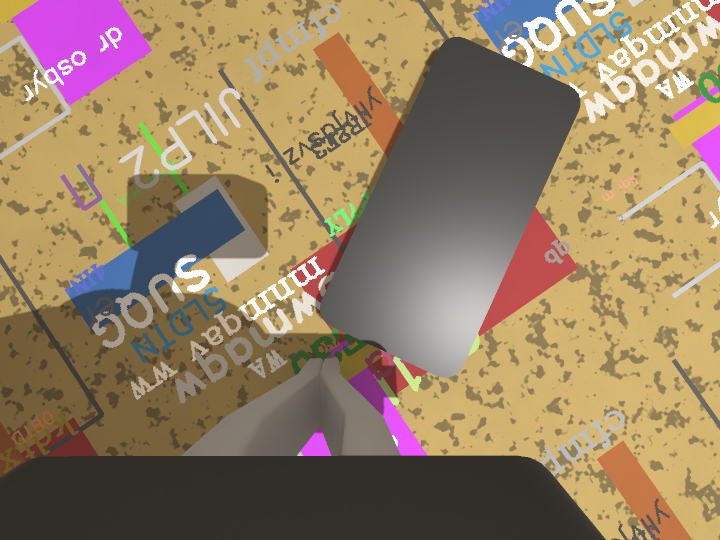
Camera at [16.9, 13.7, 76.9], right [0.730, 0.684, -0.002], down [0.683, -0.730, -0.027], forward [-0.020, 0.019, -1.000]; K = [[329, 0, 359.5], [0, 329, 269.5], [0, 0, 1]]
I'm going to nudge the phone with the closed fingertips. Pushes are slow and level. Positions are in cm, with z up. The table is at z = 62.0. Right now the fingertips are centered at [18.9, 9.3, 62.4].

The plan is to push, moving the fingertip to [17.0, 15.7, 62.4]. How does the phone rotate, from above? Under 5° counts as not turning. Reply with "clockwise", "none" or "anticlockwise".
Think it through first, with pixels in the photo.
The push goes from [324, 383] to [394, 246].
In the photo, it goes mostly up.
The center of mass is at [448, 206].
The push's line passes left of the center of mass.
Pushing up, left of the center of mass, turns it clockwise.
Answer: clockwise

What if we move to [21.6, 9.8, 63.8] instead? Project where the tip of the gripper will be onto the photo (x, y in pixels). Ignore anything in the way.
[382, 433]
